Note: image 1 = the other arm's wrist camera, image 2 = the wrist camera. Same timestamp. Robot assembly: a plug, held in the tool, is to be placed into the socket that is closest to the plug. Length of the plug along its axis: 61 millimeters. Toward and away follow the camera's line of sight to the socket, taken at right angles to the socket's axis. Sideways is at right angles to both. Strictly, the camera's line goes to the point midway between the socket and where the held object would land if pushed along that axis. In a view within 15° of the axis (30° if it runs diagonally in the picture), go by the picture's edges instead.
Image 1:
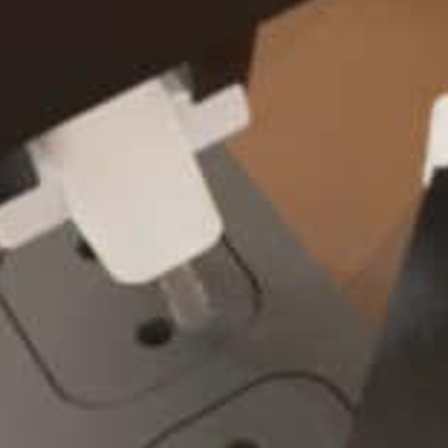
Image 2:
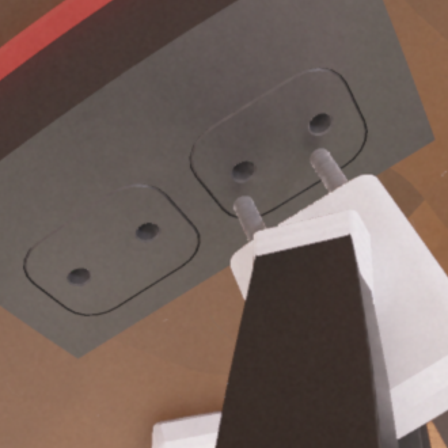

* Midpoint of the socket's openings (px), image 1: (125, 286)
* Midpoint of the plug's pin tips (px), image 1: (165, 274)
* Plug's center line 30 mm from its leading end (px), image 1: (90, 118)
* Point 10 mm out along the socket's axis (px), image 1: (100, 238)
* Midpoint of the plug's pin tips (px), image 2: (280, 178)
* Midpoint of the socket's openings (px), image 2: (282, 148)
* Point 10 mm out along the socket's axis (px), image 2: (299, 176)
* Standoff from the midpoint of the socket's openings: 2.5 mm
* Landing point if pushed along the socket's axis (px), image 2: (276, 172)
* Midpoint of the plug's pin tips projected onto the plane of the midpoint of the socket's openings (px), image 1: (170, 286)
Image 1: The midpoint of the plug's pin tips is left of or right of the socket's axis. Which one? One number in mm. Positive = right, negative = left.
5.3
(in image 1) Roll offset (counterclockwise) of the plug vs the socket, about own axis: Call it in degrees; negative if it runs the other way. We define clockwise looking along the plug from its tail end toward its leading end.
0
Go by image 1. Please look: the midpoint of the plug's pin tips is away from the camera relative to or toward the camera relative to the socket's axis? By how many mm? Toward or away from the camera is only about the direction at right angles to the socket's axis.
Toward, 3.3 mm
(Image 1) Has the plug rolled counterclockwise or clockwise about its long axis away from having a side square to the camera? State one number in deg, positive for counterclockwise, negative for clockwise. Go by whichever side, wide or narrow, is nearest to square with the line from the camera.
7
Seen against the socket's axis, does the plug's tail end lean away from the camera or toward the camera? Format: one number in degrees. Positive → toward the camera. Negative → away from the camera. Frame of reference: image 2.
0
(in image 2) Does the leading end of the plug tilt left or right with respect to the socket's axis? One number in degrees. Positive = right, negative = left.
0
